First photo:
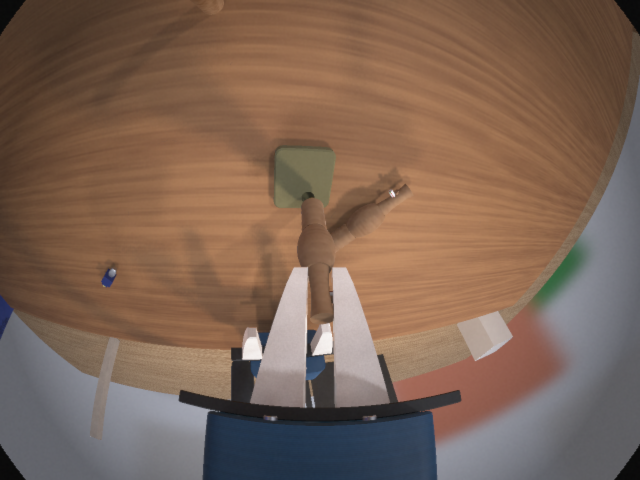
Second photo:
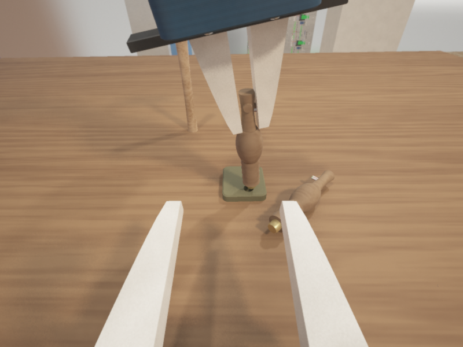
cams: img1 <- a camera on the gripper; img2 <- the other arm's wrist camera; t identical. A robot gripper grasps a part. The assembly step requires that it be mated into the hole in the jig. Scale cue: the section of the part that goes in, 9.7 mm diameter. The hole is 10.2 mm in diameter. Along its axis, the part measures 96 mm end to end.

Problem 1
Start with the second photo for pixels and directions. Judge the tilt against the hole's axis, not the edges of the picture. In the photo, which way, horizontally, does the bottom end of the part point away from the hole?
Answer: Right
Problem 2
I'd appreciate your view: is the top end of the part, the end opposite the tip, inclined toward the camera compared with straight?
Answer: Yes
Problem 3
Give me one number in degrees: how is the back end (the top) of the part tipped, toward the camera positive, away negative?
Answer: +5°
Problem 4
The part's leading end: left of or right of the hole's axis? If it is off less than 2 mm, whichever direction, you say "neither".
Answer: Right
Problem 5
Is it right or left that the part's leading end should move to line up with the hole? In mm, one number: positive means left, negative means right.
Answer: 2.7
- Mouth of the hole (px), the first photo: (307, 197)
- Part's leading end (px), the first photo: (311, 202)
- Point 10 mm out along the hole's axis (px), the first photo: (309, 204)
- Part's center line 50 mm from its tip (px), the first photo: (316, 250)
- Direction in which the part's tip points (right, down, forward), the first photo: [-0.08, -0.70, 0.71]
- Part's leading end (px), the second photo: (251, 185)
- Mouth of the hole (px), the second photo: (248, 188)
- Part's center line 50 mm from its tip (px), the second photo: (249, 144)
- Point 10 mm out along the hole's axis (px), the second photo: (248, 180)
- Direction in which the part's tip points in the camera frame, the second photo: [0.09, 0.73, 0.67]
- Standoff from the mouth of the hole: 4.4 mm
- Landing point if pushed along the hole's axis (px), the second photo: (251, 189)
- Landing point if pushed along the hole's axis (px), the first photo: (311, 199)
